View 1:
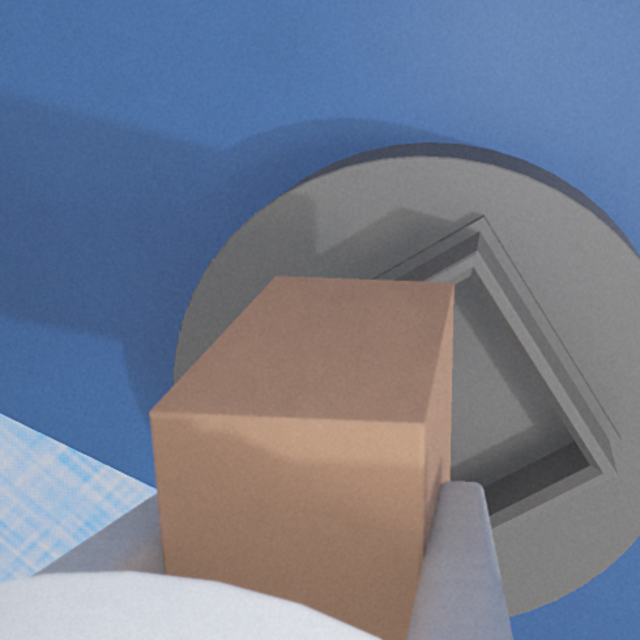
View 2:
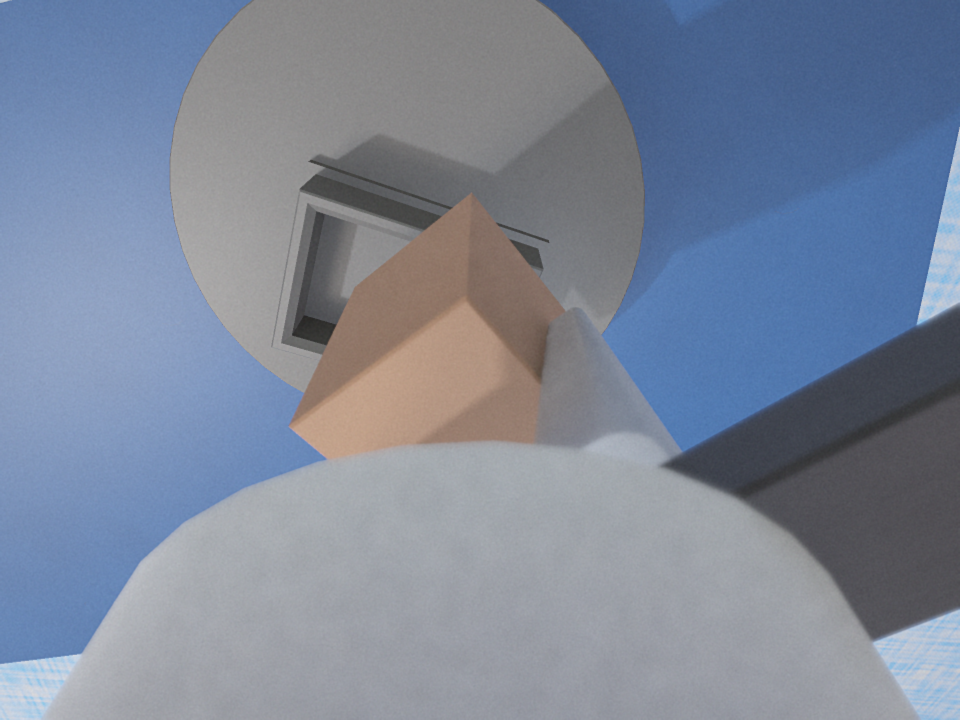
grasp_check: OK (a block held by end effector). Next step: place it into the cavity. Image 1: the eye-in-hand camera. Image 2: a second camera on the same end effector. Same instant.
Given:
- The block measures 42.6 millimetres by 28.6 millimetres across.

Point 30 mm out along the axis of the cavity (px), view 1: (450, 518)
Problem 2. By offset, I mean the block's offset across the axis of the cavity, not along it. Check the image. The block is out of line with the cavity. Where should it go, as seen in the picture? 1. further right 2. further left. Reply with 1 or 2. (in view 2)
2
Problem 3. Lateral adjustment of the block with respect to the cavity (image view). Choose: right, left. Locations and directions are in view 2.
Left
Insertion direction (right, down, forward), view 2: [0.00, -0.51, 0.86]
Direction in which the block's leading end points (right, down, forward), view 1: [0.03, -0.25, 0.97]
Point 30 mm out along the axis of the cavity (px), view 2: (381, 385)
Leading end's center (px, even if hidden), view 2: (483, 322)
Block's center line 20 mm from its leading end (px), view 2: (483, 376)
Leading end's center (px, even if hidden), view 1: (366, 398)
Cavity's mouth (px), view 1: (462, 415)
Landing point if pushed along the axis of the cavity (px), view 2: (482, 298)
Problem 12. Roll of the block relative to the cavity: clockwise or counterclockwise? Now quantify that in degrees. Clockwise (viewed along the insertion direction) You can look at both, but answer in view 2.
33° clockwise
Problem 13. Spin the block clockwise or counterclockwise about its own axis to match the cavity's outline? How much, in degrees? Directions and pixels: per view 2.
33° counterclockwise
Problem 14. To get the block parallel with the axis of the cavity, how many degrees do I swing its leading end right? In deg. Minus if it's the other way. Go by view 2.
0
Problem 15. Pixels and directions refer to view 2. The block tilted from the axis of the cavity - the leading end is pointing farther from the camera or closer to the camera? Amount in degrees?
0°
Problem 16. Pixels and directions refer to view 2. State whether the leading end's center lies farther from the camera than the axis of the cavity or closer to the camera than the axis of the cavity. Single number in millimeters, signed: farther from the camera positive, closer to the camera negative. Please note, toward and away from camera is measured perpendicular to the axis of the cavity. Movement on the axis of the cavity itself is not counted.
-5.6
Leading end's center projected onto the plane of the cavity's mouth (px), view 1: (378, 368)
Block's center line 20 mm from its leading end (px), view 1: (340, 466)
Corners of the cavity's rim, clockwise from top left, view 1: (329, 357), (470, 278), (591, 470), (455, 538)
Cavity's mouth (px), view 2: (401, 310)
